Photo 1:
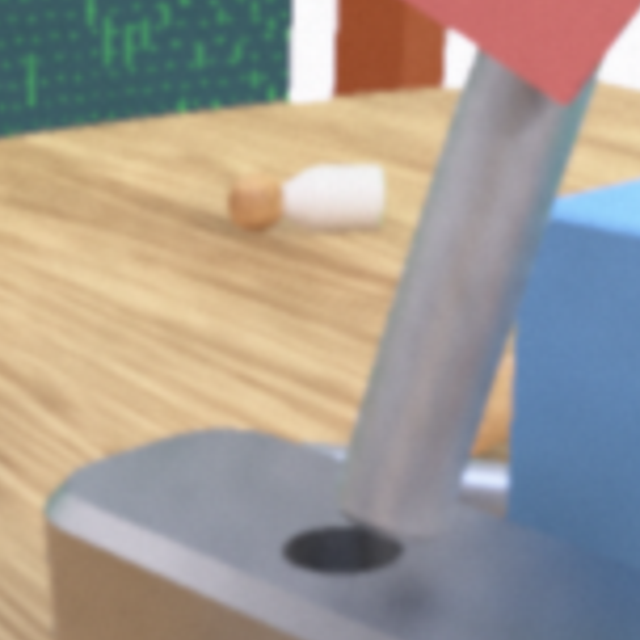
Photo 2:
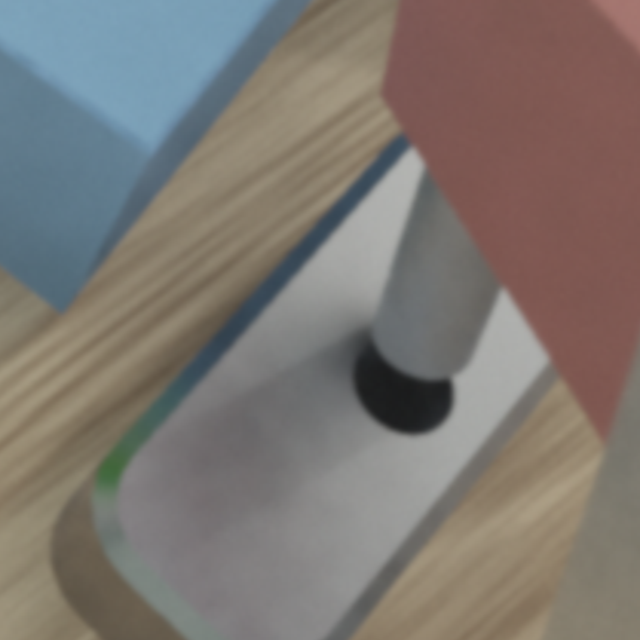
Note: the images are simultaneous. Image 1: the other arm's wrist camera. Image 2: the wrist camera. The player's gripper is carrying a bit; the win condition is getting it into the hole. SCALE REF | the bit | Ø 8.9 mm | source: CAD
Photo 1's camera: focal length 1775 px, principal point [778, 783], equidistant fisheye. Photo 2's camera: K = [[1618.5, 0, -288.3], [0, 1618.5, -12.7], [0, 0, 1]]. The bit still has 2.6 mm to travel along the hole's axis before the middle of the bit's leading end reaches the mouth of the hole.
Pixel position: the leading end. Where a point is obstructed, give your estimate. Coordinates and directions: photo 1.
[387, 523]
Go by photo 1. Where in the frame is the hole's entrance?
[342, 549]
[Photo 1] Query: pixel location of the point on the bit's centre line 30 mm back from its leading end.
[512, 133]
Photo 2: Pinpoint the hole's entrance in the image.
[403, 385]
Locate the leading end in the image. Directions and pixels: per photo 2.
[421, 341]
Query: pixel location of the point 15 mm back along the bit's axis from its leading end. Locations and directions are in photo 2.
[456, 248]
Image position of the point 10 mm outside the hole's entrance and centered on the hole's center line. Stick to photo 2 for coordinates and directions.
[443, 355]
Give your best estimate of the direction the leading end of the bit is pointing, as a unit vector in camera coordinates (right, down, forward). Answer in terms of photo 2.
[0.11, 0.69, 0.71]
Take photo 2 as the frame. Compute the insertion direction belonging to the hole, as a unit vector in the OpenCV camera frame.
[0.03, 0.47, 0.88]
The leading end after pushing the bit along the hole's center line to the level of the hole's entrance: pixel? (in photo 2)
[411, 349]
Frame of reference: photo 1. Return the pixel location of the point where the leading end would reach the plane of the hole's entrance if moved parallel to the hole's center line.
[386, 556]
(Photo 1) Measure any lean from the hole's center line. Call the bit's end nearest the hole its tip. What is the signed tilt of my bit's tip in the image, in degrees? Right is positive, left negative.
-16°
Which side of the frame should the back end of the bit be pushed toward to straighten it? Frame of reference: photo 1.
Left
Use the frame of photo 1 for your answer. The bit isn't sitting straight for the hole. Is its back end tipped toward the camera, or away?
Away
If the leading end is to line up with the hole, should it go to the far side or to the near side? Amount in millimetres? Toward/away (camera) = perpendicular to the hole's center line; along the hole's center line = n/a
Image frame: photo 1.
far side, 1.3 mm
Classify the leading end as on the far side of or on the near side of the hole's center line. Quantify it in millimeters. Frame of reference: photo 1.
near side, 1.3 mm
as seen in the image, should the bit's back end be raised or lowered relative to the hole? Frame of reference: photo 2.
it should be lowered.
